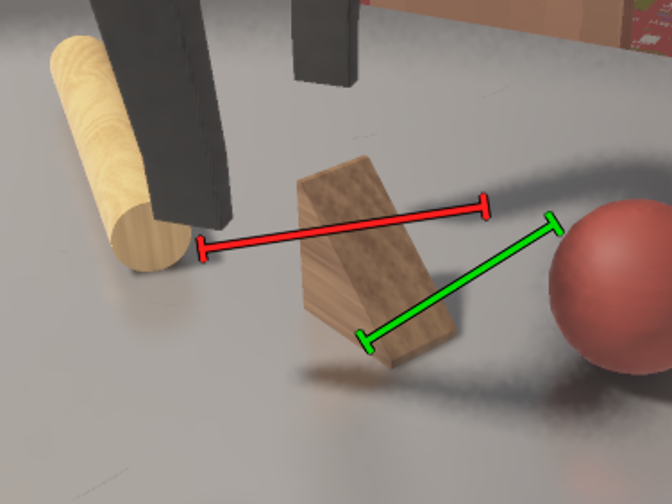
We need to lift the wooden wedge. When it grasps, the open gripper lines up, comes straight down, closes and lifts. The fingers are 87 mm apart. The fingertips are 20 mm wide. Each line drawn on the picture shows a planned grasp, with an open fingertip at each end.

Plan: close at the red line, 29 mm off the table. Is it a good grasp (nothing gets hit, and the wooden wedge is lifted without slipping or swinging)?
Yes.
